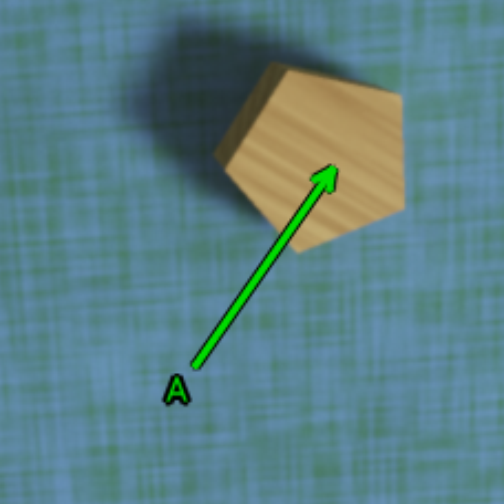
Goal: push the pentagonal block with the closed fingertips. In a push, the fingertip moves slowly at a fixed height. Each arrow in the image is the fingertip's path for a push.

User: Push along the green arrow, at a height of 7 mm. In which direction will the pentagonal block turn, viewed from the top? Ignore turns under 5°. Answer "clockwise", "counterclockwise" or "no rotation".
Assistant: counterclockwise
